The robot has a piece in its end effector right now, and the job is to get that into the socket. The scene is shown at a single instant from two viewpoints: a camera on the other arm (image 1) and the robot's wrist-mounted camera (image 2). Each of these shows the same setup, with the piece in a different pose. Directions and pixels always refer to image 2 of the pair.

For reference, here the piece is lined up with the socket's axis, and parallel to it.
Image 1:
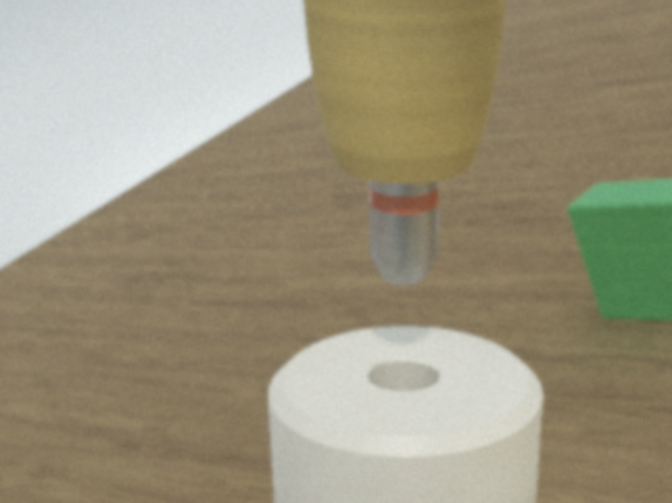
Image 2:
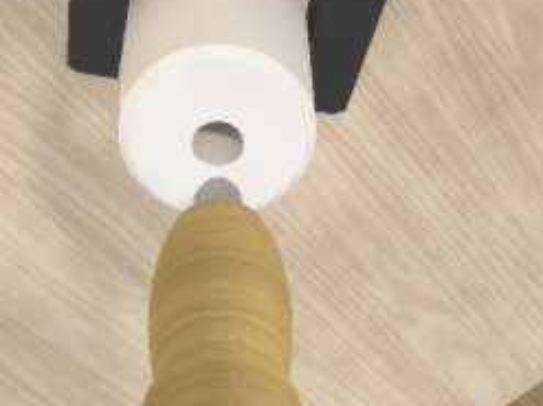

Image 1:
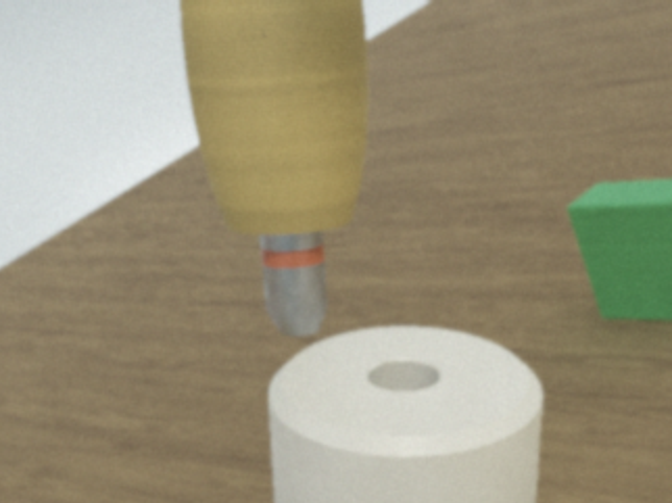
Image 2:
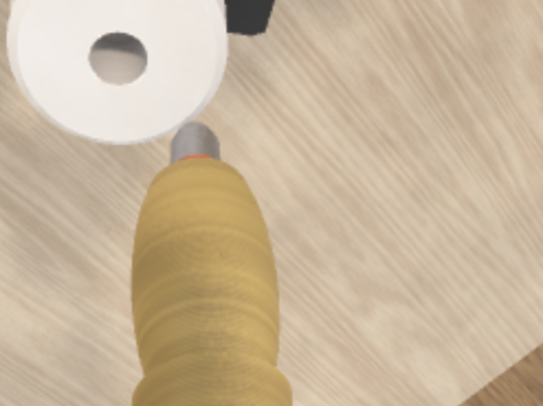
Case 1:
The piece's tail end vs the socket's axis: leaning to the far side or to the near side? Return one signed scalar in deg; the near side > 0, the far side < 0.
-10

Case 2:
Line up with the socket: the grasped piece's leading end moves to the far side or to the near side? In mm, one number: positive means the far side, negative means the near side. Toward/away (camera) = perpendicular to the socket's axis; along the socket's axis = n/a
-8.0

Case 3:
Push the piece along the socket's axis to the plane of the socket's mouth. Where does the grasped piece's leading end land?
(193, 128)

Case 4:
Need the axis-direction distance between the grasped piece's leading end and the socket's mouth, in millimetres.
0.9
